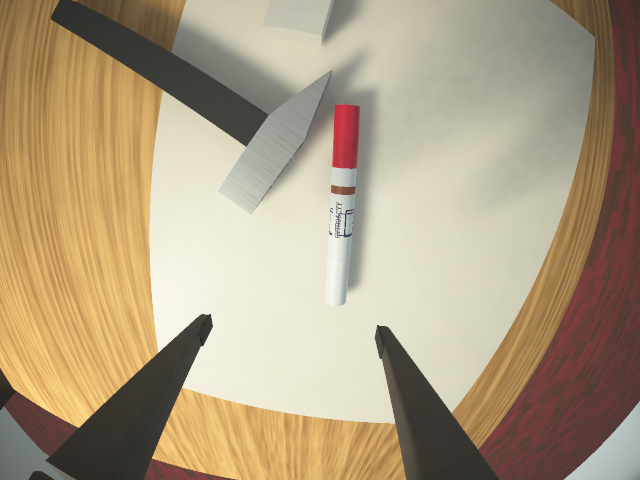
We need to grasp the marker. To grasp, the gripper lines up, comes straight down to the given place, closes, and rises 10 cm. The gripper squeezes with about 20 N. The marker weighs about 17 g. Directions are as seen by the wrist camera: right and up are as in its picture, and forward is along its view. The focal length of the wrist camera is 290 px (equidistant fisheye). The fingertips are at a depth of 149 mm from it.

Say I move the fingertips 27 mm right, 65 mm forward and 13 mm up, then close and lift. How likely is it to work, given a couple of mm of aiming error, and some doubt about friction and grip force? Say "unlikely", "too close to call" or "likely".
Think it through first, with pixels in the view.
Open fingertips: [276, 282] and [395, 288]
Their height above the table: 8 mm
Way in: clear.
The fingers overlap it by 8 mm from their tips.
Width at the pads: 15 mm
Once gripped, the pads press on it about 5° from head-on.
Weight: about 17 g
Center of mass: [341, 211], 57 mm horizontally from the middle of where it's gripped
The pads can hold that.
Answer: likely

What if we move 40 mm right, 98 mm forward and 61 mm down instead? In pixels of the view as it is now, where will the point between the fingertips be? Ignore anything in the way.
[348, 358]

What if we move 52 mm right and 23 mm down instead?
[386, 364]
